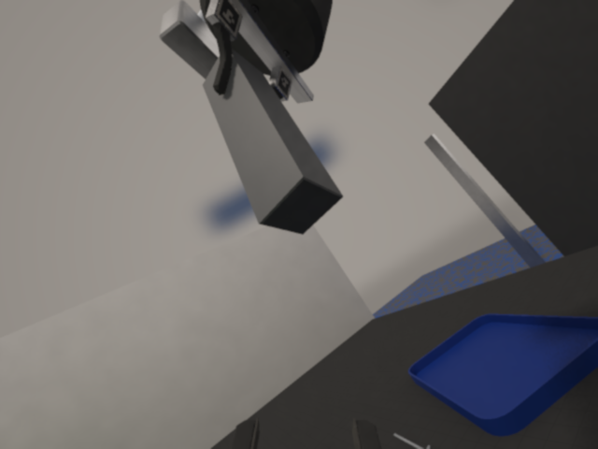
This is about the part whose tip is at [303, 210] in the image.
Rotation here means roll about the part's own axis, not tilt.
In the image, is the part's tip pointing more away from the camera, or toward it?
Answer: Toward

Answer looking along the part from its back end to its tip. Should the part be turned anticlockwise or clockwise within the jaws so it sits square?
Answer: Anticlockwise

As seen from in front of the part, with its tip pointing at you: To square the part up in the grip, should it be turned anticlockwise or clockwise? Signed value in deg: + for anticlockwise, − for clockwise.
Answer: -10
